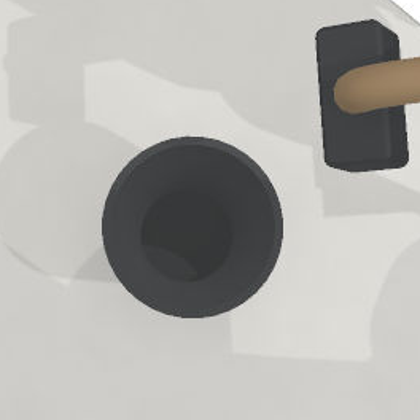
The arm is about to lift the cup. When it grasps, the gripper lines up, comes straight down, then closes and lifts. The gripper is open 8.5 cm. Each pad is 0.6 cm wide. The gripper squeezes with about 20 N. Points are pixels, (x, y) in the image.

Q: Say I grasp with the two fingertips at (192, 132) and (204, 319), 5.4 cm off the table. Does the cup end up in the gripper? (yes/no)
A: yes
